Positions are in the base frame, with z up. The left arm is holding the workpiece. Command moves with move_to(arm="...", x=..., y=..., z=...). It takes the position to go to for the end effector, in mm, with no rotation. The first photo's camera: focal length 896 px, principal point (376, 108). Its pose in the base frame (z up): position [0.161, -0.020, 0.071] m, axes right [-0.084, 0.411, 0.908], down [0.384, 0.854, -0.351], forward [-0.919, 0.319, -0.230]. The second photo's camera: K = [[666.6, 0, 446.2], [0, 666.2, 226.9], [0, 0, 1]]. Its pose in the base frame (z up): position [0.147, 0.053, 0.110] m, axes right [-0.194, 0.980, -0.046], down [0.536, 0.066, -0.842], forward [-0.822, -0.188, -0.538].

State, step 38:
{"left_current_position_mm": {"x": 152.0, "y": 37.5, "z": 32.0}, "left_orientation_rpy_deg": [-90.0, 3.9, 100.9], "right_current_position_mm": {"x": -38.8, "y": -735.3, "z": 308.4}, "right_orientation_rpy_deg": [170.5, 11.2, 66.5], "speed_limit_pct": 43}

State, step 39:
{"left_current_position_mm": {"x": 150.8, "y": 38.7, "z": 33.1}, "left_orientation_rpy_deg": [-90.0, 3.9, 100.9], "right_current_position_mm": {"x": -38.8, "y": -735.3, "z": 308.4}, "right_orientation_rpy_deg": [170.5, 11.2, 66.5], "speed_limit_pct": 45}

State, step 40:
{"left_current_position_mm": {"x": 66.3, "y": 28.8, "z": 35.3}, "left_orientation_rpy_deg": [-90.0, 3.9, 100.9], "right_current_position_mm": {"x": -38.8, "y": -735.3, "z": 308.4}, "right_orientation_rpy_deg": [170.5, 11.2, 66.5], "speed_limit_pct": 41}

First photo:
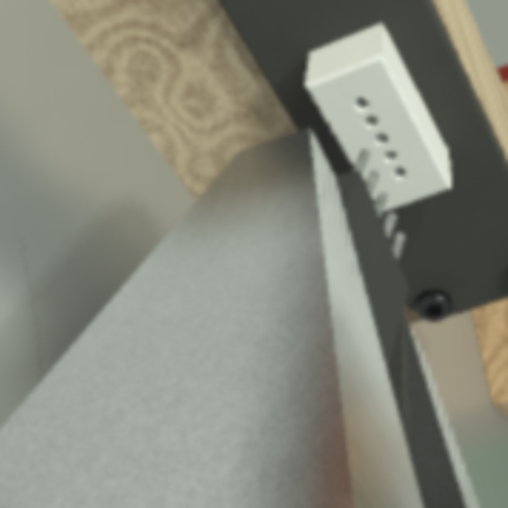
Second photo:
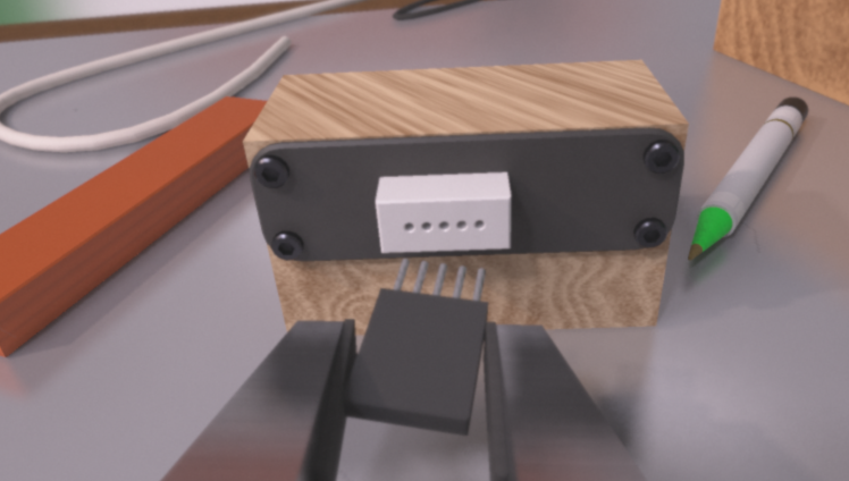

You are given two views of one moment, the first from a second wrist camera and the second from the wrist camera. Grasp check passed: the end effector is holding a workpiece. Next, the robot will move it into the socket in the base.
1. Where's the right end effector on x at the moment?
-38.8

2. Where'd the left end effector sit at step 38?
{"x": 152.0, "y": 37.5, "z": 32.0}

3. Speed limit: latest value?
41%

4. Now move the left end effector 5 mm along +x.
move_to(arm="left", x=71.3, y=28.8, z=35.3)
